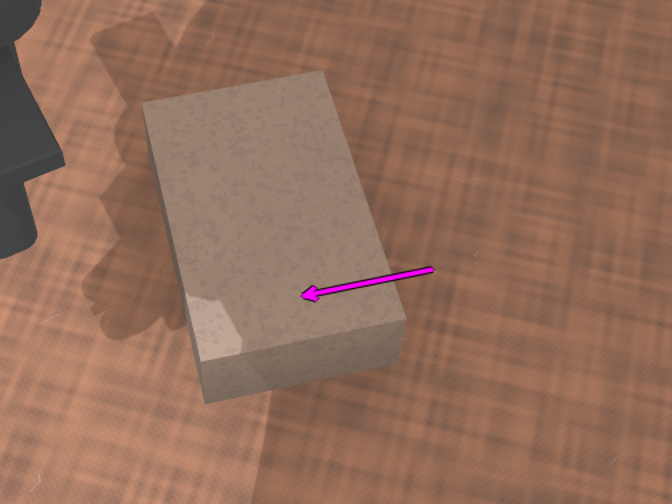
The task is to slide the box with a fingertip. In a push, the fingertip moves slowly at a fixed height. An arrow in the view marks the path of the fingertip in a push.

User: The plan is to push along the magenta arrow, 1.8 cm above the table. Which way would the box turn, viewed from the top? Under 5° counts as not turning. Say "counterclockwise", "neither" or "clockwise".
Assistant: clockwise

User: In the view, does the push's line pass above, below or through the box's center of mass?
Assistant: Below it

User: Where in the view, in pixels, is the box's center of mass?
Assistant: (266, 229)

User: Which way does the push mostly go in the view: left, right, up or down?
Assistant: left

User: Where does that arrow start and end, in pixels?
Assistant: From (431, 269) to (304, 295)
